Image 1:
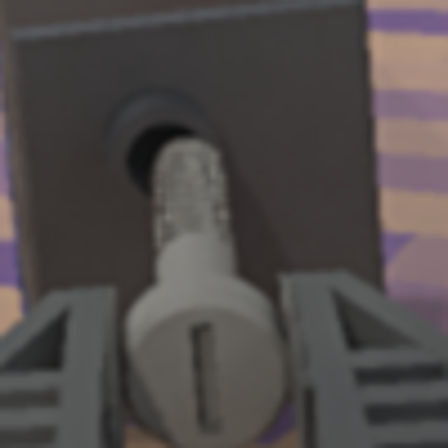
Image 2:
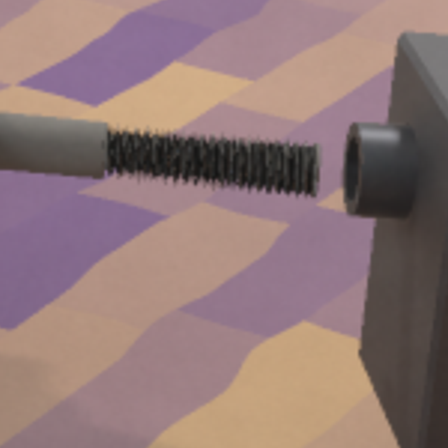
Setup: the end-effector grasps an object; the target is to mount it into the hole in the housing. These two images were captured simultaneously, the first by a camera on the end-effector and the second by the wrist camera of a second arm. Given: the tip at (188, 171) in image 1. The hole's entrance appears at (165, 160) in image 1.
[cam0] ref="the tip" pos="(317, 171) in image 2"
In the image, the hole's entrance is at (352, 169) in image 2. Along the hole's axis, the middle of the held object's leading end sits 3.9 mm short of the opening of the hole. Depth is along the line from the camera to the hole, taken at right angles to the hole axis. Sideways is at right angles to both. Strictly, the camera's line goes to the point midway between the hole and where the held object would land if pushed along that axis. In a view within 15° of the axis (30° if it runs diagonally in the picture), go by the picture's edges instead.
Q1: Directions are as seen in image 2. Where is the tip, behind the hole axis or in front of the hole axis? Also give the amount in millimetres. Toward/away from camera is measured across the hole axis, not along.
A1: In front, 1.4 mm

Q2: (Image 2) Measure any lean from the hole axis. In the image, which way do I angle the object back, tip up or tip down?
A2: Tip up

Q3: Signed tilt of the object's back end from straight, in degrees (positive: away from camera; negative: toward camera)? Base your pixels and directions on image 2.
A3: +6°

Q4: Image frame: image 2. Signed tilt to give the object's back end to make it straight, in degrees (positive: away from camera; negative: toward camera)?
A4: -6°
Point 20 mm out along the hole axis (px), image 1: (199, 242)
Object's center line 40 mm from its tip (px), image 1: (205, 371)
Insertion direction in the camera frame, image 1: [-0.06, -0.18, 0.98]
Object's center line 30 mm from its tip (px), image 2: (24, 143)
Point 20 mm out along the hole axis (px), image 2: (161, 159)
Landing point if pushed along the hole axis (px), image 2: (354, 173)
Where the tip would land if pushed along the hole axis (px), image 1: (182, 157)

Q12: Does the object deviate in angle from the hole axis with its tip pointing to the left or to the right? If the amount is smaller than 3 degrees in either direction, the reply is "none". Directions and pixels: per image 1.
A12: Right
